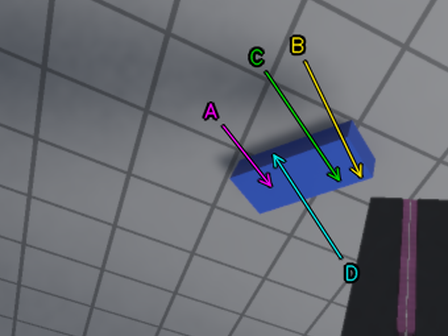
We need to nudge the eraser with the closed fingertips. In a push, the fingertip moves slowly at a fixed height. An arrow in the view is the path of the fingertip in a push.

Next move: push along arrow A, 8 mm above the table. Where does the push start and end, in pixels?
From [223, 126] to [270, 185]

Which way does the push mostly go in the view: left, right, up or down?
down

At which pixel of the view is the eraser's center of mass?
[304, 168]

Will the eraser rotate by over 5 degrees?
Yes
